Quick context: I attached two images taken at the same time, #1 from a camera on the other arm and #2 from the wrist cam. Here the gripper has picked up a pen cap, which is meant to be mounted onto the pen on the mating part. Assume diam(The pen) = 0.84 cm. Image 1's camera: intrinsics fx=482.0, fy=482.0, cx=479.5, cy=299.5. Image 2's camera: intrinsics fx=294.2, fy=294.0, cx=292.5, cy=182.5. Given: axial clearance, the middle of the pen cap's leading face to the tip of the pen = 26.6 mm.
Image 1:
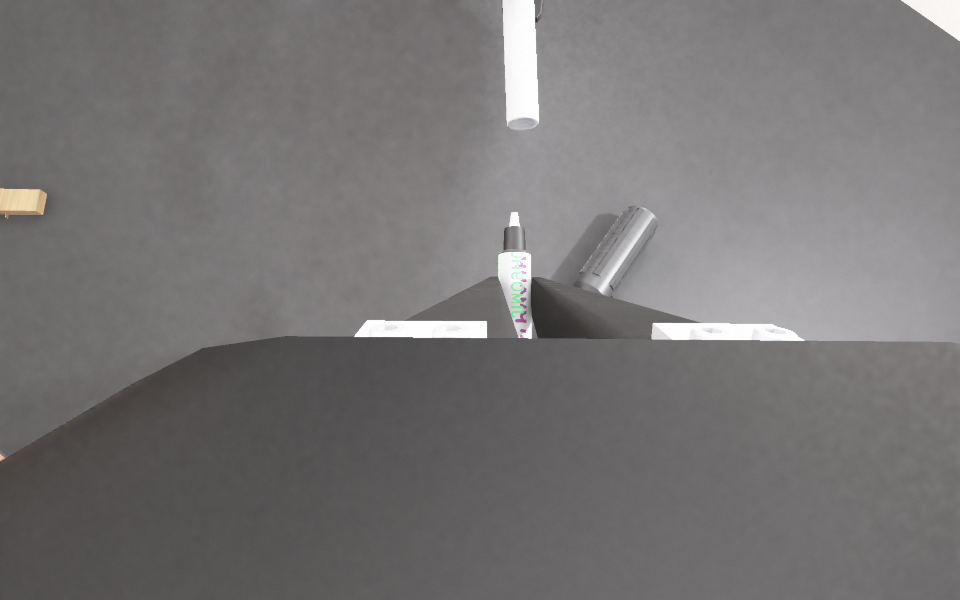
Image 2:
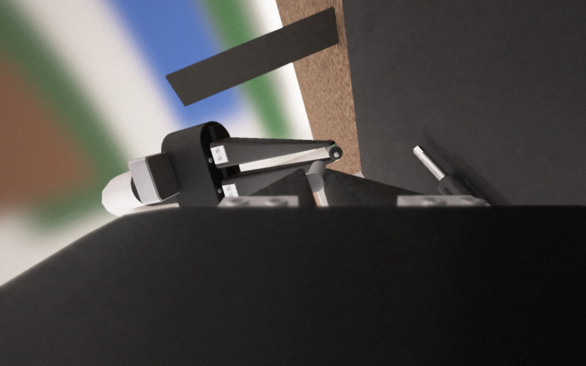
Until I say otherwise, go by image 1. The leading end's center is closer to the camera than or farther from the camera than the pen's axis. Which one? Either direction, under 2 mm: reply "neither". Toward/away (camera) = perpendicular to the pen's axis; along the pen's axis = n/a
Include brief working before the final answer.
Leading end at (522,124), pen at (514,213)
Gap along the axis ≈ 26.6 mm
Pushed straight on, it lands at (523,197)
Its miss has a component of 15.2 px closer to the camera
Scale that way ≈ 0.91 px/mm
Offset = 15.2 / 0.91 = 16.7 mm
Final answer: closer
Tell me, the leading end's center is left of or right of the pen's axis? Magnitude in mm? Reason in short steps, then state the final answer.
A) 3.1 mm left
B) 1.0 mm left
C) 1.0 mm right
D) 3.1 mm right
Leading end at (522,124), pen at (514,213)
Gap along the axis ≈ 26.6 mm
Pushed straight on, it lands at (523,197)
Its miss has a component of 8.7 px right
Scale that way ≈ 2.81 px/mm
Offset = 8.7 / 2.81 = 3.1 mm
Final answer: D
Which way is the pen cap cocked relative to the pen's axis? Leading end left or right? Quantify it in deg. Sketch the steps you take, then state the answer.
Leading end at (522,124)
30 mm back along its center line: (519,40)
If it were straight, that would be at (522,44)
The difference has a component of 2.9 px left
At about 2.84 px/mm, that's 2.9 / 2.84 = 1.0 mm
Its rear end leans asin(1.0 / 30) = 2° that way, so its leading end points right
Final answer: right, 2 degrees
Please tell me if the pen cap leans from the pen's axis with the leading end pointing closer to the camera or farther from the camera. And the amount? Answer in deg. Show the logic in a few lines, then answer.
Leading end at (522,124)
30 mm back along its center line: (519,40)
If it were straight, that would be at (522,44)
The difference has a component of 4.2 px closer to the camera
At about 1.87 px/mm, that's 4.2 / 1.87 = 2.2 mm
Its rear end leans asin(2.2 / 30) = 4° that way, so its leading end points farther from the camera
Final answer: farther, 4 degrees
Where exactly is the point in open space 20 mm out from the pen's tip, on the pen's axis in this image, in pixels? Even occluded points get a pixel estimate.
(514,162)
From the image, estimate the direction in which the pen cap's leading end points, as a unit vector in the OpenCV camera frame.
[0.03, 1.00, -0.06]
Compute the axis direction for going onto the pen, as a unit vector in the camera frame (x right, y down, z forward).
[-0.01, 0.99, -0.13]
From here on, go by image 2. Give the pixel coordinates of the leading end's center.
(318,168)
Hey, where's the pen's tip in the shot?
(337,155)
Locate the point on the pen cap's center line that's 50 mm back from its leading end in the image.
(314,181)
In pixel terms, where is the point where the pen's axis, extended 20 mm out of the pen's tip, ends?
(339,159)
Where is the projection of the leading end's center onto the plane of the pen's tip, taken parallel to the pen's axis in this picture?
(317,162)
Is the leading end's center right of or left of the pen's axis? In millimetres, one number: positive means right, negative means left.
-15.9
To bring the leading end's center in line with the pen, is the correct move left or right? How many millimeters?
right, 15.9 mm
